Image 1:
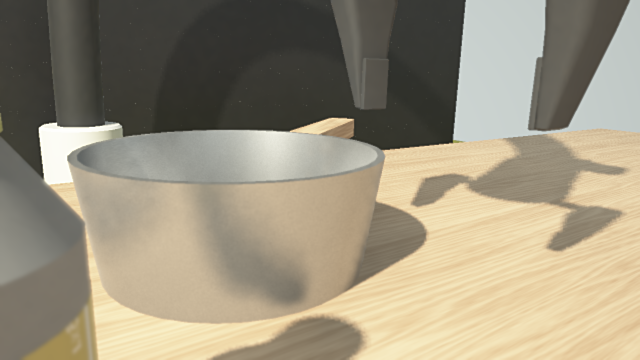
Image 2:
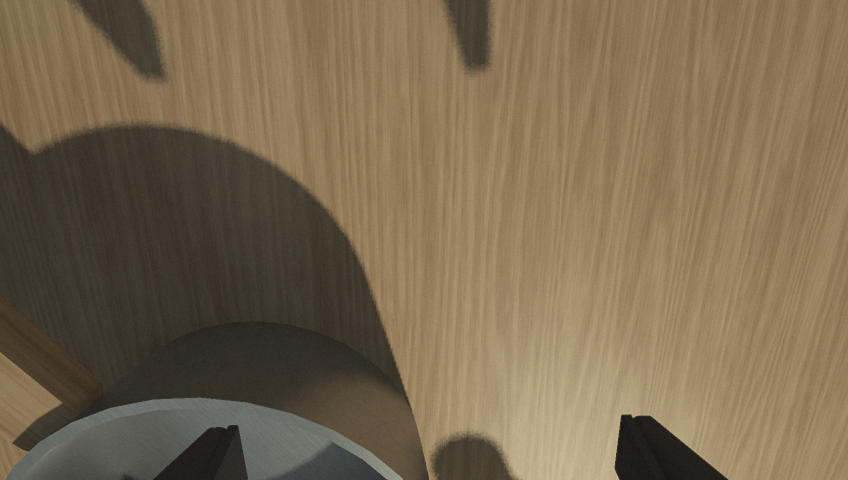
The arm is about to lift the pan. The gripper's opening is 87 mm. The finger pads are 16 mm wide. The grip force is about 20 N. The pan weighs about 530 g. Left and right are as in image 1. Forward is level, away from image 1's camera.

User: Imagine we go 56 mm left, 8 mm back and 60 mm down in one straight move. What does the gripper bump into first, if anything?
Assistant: Nothing
